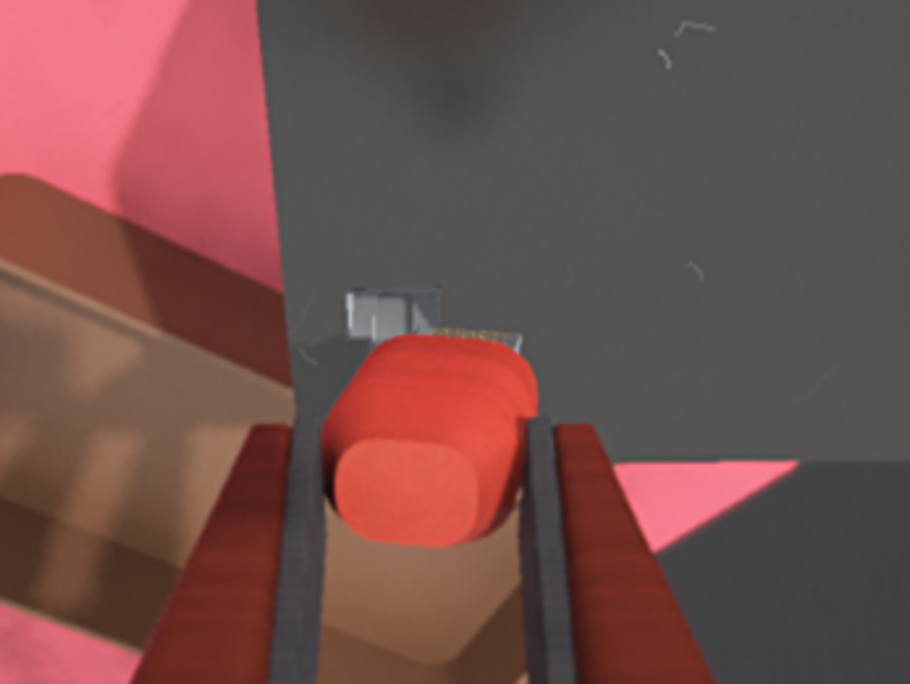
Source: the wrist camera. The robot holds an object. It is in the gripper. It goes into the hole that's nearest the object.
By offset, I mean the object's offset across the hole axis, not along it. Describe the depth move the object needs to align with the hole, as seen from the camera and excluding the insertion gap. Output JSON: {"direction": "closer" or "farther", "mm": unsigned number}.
{"direction": "farther", "mm": 15.8}

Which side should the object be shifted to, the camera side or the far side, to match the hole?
The far side, 15.8 mm.

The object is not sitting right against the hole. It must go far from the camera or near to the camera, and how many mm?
Far from the camera, by 15.8 mm.

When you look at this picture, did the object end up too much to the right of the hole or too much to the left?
right

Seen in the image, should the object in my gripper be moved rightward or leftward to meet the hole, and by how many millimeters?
Leftward, 9.5 mm

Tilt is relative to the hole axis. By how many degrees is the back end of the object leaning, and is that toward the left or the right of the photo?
10°, toward the left.

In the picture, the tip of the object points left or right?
right

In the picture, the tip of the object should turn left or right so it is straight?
left

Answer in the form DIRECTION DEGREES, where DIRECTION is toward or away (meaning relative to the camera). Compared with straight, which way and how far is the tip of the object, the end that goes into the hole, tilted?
away 17

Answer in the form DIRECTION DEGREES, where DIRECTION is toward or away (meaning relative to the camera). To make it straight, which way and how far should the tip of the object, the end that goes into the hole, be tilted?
toward 17
